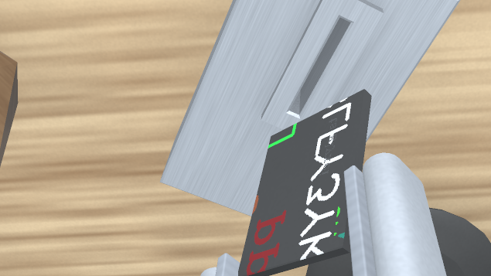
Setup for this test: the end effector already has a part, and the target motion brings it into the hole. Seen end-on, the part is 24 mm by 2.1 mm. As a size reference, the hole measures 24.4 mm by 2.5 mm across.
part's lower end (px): (318, 116)
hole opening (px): (318, 70)
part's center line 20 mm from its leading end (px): (301, 204)
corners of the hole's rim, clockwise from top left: (340, 18), (350, 23), (299, 116), (289, 111)
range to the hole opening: 12.9 cm
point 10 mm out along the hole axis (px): (318, 92)
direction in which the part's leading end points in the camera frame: [0.15, -0.82, 0.55]

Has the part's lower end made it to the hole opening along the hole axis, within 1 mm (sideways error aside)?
no
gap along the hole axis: 19 mm

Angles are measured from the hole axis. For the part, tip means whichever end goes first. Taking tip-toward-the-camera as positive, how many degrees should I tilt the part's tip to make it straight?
-18 degrees

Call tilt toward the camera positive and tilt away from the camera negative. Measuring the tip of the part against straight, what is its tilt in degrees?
+18°

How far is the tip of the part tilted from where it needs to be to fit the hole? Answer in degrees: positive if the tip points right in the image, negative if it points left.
+8°

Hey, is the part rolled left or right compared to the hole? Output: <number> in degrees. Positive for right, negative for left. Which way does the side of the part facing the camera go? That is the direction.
+22

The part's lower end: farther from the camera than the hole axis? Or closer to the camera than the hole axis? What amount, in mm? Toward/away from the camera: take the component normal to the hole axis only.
0 mm

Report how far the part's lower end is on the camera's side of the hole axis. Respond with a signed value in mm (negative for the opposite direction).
0
